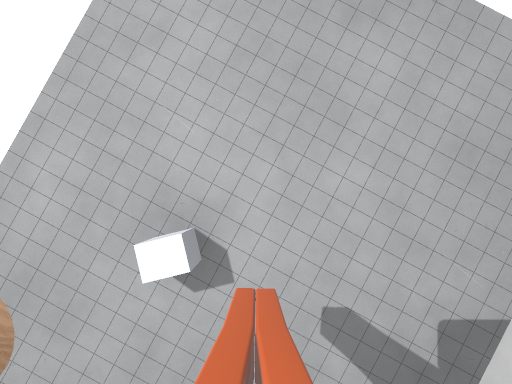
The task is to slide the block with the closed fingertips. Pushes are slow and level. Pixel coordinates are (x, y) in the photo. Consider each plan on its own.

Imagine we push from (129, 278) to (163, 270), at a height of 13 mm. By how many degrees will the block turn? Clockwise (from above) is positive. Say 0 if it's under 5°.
-28

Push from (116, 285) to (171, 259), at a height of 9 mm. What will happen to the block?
It slides, and turns counterclockwise by about 20° (seen from above).
